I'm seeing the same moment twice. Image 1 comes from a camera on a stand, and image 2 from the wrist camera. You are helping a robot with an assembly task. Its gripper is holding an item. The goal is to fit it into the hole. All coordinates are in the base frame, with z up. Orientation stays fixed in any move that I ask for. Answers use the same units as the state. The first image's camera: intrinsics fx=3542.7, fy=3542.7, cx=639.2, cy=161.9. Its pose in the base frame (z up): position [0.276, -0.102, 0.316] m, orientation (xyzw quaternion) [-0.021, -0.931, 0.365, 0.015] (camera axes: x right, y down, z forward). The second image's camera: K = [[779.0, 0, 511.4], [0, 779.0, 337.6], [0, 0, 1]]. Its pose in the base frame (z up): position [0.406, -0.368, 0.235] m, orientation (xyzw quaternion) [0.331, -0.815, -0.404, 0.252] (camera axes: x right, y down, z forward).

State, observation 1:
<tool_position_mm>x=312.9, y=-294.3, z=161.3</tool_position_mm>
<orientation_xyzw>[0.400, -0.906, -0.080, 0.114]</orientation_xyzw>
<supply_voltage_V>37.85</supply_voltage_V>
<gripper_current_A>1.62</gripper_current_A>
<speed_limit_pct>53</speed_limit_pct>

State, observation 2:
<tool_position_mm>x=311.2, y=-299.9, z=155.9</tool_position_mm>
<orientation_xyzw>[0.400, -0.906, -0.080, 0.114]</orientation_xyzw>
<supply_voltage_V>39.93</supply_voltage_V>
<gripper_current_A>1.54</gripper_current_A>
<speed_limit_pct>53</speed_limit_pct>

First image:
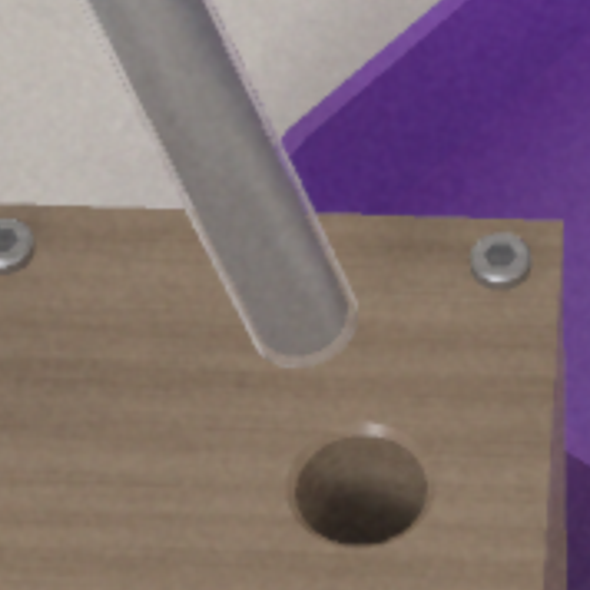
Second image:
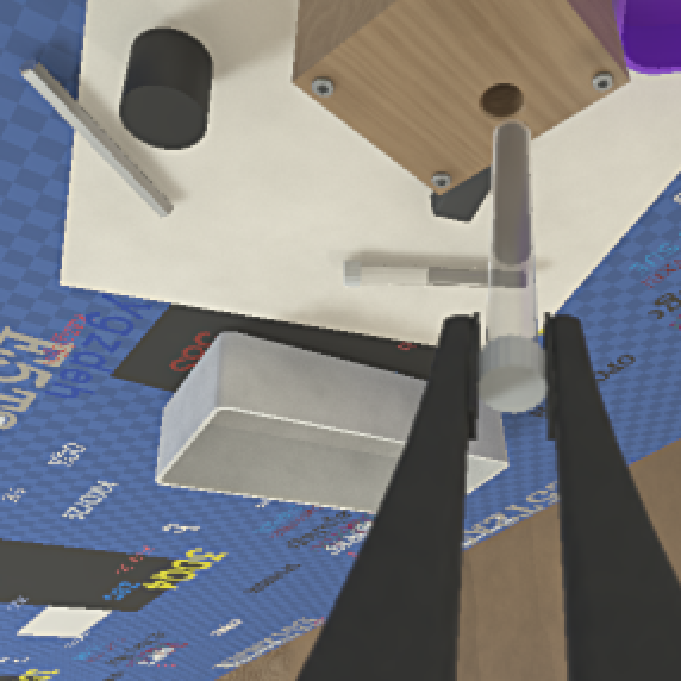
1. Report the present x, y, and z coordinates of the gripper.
x=311.2, y=-299.9, z=155.9
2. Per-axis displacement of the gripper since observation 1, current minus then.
x=-1.7, y=-5.6, z=-5.4
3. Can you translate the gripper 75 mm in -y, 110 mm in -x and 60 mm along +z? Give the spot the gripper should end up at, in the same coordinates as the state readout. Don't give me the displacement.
x=201.2, y=-374.9, z=215.9
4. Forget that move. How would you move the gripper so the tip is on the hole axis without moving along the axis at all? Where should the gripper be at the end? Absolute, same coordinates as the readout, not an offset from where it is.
x=307.7, y=-295.7, z=155.6
